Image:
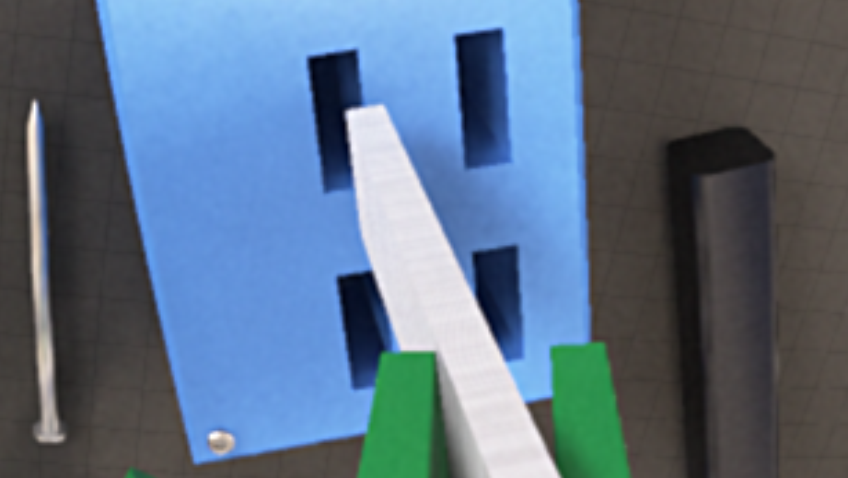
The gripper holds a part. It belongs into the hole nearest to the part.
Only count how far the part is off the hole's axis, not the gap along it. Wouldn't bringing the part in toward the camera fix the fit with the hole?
Yes

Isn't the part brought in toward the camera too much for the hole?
No

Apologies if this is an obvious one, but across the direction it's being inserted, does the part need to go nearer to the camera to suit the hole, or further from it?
nearer

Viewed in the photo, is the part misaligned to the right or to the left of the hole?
Right

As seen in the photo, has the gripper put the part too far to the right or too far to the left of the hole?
It has put it too far to the right.

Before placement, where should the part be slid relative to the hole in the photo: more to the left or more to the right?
It should be slid more to the left.
